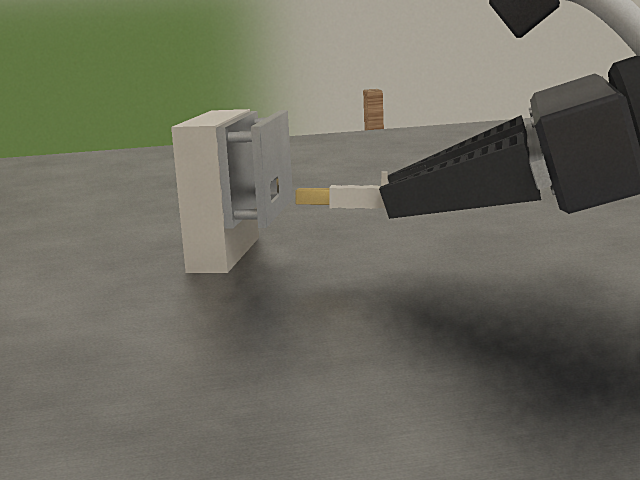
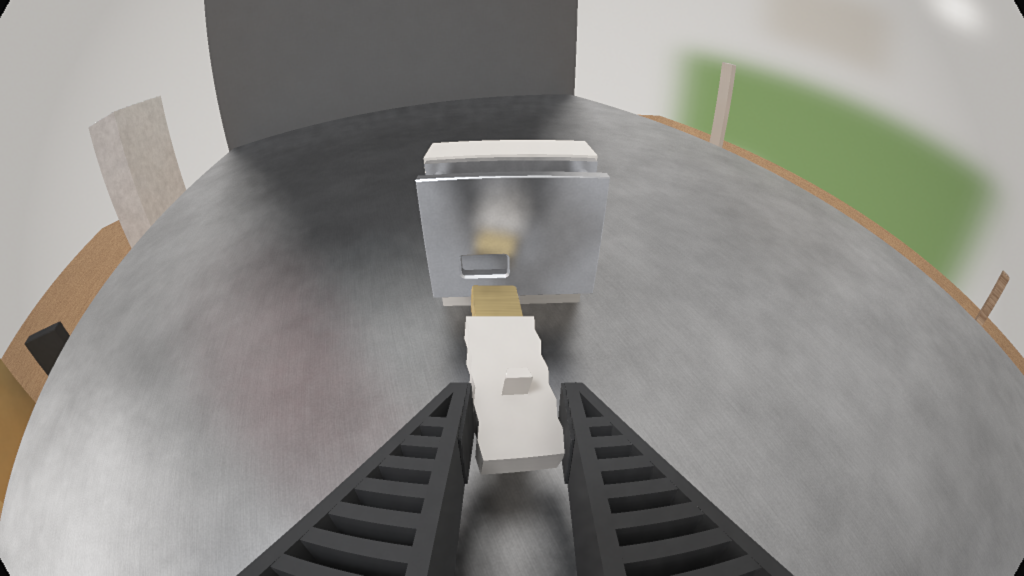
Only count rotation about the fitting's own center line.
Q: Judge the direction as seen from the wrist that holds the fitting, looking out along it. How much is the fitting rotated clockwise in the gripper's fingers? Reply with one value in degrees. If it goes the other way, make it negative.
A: +9

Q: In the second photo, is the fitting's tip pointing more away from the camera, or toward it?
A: Away
